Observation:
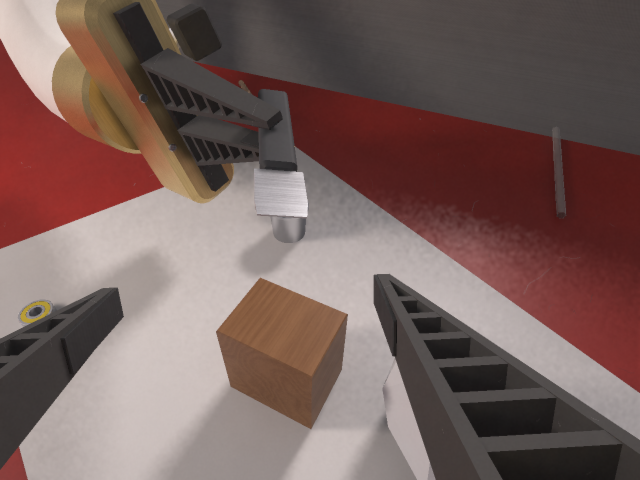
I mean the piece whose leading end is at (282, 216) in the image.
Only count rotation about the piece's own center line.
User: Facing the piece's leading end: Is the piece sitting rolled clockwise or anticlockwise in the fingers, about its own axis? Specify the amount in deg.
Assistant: 24° clockwise
